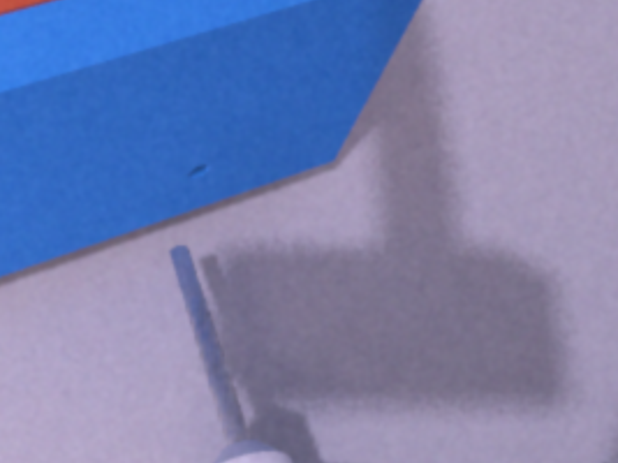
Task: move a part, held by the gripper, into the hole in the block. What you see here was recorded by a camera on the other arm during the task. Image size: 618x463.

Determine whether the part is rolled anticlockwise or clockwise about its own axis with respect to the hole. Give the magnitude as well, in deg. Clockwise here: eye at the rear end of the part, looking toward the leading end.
Unclear from this view: somewhere between 44 degrees clockwise and 7 degrees anticlockwise. A closer look or another angle would help.
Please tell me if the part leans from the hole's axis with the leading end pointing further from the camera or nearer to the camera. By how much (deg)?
further, 15 degrees
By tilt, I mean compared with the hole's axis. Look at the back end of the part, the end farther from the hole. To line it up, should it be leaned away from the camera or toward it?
Away
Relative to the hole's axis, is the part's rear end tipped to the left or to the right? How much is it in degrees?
left, 7 degrees
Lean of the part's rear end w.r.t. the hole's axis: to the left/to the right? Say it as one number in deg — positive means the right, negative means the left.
-7
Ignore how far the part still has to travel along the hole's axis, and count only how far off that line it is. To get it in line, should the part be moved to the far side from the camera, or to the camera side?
To the far side from the camera, 3.7 mm.
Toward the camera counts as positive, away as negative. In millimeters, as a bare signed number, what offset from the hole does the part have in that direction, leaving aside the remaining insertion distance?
3.7
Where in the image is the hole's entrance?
(198, 171)
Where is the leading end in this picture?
(179, 249)
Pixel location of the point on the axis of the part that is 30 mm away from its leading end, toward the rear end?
(234, 428)
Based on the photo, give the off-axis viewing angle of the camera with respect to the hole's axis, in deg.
66 degrees
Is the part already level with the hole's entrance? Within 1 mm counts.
no
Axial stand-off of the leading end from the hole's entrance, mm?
12.3 mm
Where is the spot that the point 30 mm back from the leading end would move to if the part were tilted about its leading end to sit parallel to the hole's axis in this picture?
(269, 430)
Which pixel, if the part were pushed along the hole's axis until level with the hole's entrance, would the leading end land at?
(147, 187)
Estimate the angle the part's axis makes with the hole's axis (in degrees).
16 degrees
